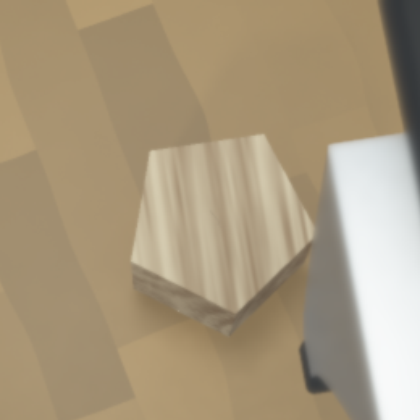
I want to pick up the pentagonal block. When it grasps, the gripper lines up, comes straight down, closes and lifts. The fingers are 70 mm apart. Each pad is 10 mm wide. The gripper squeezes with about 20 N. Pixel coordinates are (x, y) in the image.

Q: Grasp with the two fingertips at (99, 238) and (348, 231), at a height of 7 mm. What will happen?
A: It's held firmly, and lifts cleanly.
